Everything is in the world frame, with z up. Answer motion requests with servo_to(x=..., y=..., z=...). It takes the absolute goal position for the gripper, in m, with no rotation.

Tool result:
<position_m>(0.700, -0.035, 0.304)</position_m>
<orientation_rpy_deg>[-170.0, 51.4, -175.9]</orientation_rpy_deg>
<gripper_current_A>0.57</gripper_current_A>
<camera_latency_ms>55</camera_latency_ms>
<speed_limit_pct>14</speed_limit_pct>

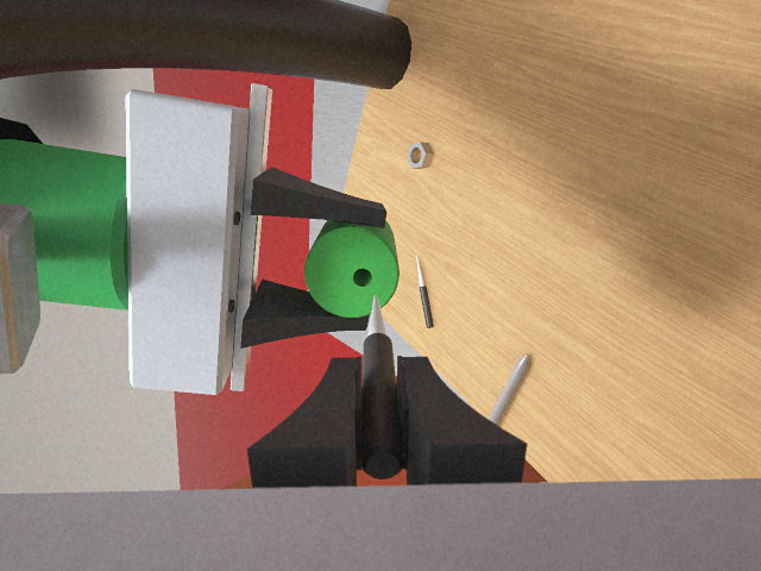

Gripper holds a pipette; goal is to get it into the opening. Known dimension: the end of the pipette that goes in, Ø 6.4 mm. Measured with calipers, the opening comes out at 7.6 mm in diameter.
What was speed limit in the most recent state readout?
14%
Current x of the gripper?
0.700
